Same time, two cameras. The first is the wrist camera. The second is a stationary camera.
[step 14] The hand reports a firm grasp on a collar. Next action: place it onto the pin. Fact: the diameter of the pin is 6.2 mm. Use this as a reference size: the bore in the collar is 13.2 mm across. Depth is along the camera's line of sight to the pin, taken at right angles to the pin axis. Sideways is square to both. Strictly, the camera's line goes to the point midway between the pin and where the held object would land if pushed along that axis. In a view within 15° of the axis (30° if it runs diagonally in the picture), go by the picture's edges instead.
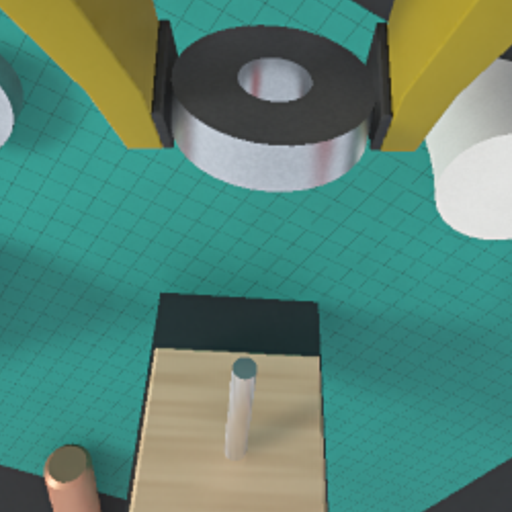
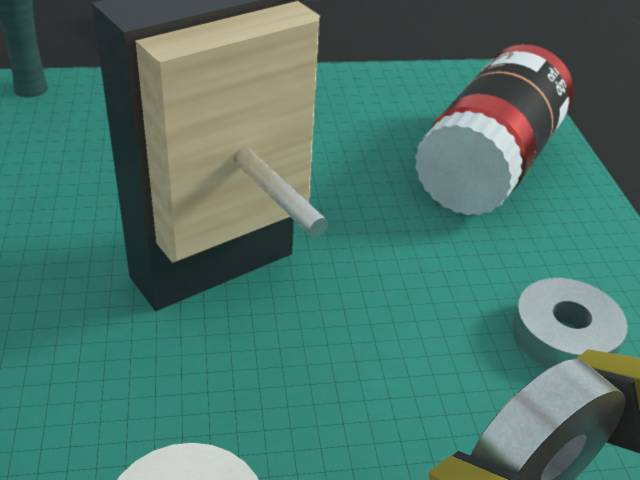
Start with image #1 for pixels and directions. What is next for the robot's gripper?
It's lined up and straight, so slide it straight on.
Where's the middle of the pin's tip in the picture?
(244, 368)
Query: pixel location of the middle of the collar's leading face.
(269, 123)
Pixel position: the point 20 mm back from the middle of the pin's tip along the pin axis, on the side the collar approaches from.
(250, 318)
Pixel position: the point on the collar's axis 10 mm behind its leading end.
(274, 80)
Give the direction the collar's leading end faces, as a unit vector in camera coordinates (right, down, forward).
[-0.10, 0.79, 0.60]
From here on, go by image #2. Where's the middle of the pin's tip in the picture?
(318, 227)
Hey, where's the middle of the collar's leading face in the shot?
(527, 424)
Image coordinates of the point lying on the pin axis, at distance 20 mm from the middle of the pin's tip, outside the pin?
(363, 270)
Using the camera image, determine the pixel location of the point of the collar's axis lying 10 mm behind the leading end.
(563, 457)
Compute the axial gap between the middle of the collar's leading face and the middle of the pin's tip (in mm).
76.8
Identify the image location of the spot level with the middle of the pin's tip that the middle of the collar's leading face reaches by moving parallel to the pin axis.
(320, 229)
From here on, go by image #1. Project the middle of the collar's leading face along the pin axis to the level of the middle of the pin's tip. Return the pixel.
(242, 364)
